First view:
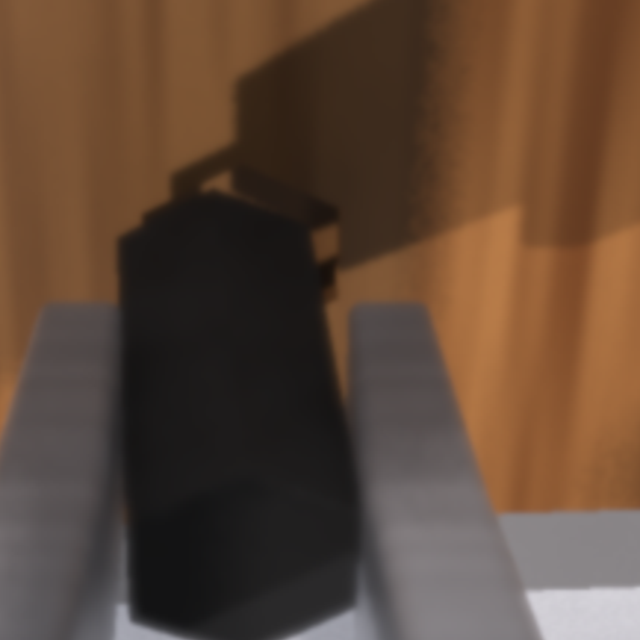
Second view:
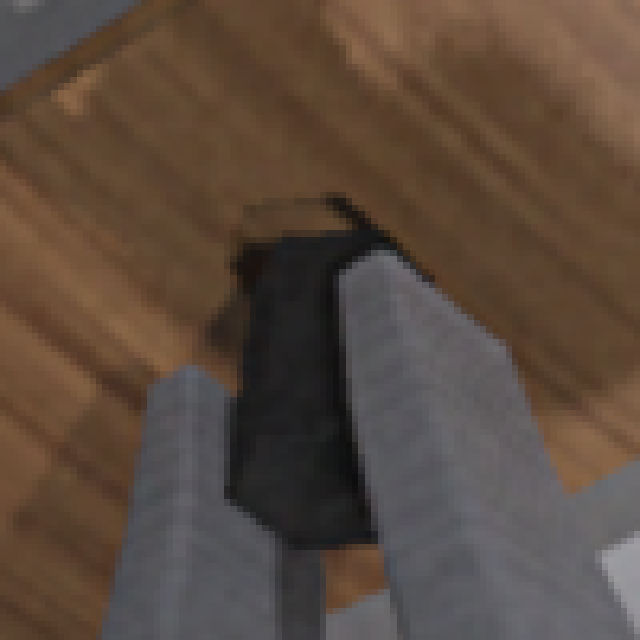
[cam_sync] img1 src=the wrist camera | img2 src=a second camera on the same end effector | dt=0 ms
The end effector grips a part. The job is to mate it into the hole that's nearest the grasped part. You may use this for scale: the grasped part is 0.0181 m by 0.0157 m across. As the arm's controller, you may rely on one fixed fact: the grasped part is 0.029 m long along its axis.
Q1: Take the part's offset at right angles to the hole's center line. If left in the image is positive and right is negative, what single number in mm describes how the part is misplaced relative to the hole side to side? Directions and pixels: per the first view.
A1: +2.4 mm

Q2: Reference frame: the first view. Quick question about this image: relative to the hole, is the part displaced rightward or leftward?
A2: It's displaced leftward.

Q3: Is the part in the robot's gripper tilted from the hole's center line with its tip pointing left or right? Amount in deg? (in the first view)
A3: 3 degrees left

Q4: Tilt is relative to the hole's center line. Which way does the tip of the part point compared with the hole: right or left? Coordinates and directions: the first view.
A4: Left

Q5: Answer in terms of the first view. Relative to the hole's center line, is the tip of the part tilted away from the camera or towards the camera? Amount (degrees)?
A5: 1 degree towards

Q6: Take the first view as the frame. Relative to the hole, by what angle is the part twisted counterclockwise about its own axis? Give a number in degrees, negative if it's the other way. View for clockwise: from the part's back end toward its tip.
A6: 0

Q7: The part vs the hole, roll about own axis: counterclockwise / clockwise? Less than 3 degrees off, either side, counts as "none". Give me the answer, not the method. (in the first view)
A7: none

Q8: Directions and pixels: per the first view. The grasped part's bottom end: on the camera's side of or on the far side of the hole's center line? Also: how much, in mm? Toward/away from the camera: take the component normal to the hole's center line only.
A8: 2.1 mm to the camera's side

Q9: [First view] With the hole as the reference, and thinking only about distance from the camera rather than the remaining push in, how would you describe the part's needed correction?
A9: Further from the camera

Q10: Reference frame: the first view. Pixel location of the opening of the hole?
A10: (241, 257)

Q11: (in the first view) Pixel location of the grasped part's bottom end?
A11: (213, 272)

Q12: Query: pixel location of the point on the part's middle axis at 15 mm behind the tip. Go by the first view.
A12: (228, 410)

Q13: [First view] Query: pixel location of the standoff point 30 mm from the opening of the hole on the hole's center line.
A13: (260, 542)

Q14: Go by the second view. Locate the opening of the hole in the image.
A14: (310, 261)

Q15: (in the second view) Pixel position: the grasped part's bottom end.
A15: (342, 287)

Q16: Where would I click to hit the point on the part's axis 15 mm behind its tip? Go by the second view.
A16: (336, 387)

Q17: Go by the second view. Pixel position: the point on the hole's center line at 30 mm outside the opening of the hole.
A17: (308, 466)

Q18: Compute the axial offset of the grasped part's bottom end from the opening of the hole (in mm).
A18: 4.2

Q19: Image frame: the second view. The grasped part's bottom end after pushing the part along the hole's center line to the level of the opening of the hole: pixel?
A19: (342, 261)

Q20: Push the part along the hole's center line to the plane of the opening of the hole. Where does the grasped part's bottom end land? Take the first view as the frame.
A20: (212, 239)
